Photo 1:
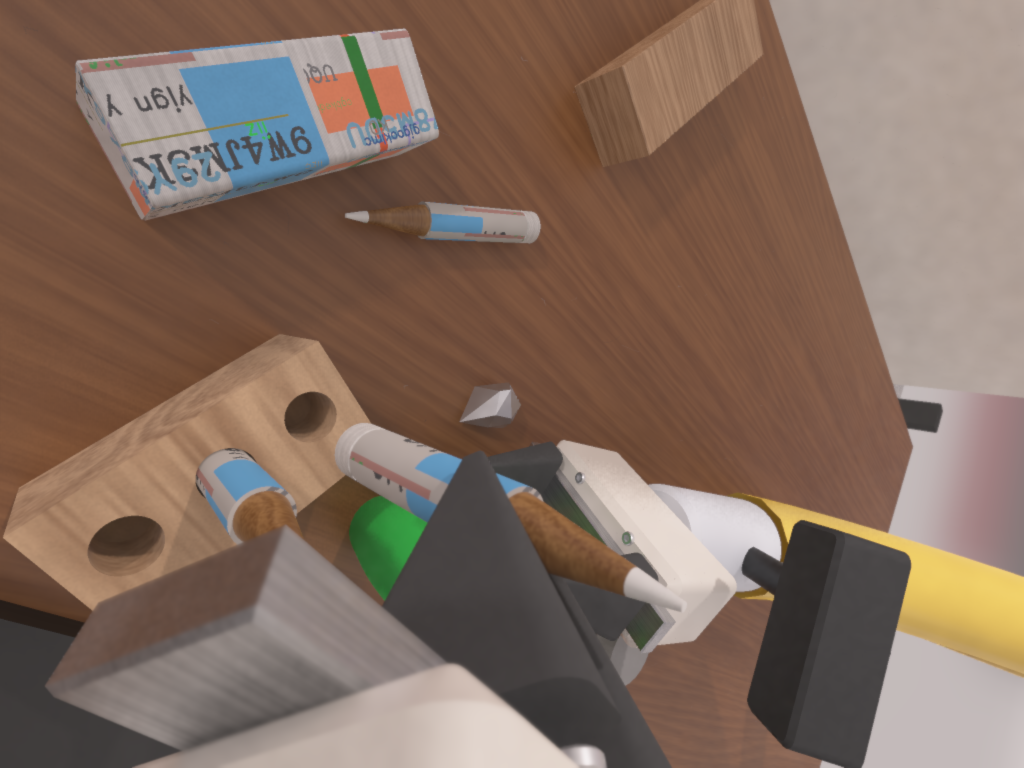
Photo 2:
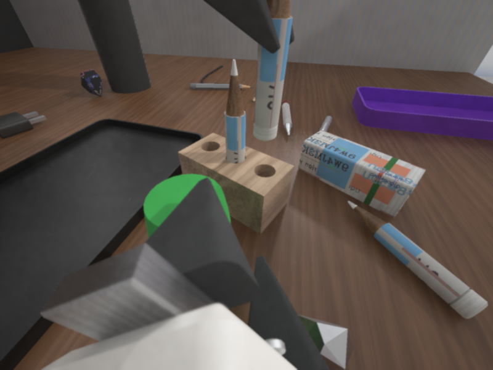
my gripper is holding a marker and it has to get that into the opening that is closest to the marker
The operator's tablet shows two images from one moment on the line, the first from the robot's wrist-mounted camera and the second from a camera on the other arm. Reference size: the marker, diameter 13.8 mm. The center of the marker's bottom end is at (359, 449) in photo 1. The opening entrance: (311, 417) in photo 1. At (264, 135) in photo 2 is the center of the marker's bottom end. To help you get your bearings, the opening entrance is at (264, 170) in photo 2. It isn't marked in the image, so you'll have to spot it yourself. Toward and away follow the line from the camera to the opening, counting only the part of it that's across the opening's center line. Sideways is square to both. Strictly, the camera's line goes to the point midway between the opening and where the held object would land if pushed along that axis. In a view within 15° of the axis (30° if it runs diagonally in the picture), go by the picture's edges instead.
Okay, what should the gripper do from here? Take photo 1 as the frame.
Swing the marker's back end 3 degrees to the near side, pivoting on its leading end. Shift the marker 2 mm toward the top of the picture and 4 mm to the near side. Then guide it straight in.
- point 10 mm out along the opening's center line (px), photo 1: (323, 423)
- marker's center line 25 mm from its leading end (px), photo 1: (414, 475)
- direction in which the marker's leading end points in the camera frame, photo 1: [-0.69, -0.14, 0.71]
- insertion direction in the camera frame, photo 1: [-0.64, -0.13, 0.75]
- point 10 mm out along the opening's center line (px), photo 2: (265, 158)
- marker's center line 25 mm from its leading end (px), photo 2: (268, 93)
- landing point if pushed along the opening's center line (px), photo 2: (261, 173)
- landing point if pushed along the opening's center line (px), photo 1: (318, 427)
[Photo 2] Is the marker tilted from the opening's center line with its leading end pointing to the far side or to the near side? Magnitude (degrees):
3 degrees to the far side
